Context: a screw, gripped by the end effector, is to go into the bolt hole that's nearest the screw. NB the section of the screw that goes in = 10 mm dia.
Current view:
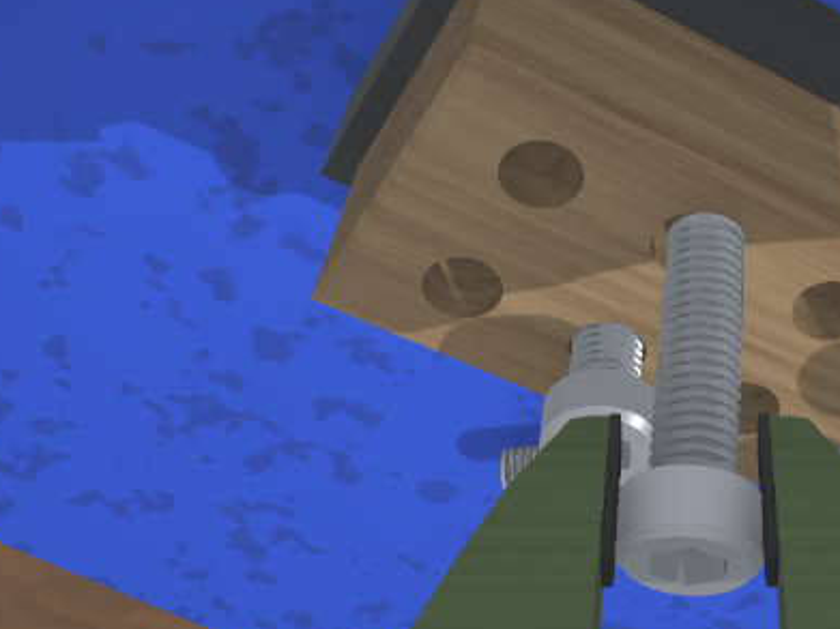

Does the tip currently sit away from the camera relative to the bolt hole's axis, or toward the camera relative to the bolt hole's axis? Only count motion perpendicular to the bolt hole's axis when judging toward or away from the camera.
toward

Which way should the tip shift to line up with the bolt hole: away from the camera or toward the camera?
away

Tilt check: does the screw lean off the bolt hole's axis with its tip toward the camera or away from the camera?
toward

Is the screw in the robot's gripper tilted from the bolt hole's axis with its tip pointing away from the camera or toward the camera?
toward

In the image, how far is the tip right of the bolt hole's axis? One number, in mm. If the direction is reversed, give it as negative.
1.9

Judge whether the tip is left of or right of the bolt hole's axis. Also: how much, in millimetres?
right, 1.9 mm
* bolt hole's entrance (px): (691, 245)
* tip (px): (706, 235)
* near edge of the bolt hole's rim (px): (690, 213)
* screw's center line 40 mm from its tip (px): (689, 543)
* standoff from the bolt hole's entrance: 2.6 mm
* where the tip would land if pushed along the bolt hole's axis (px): (706, 222)
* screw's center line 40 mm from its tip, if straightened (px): (712, 499)
